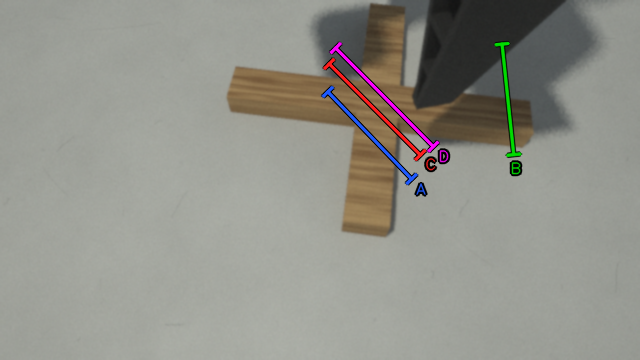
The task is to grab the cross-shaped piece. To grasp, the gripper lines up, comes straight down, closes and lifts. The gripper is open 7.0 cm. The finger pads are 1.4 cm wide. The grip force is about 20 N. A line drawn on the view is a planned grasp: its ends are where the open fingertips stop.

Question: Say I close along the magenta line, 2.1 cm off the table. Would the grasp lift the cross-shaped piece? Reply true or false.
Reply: false

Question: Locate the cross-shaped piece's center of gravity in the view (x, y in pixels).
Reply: [376, 106]
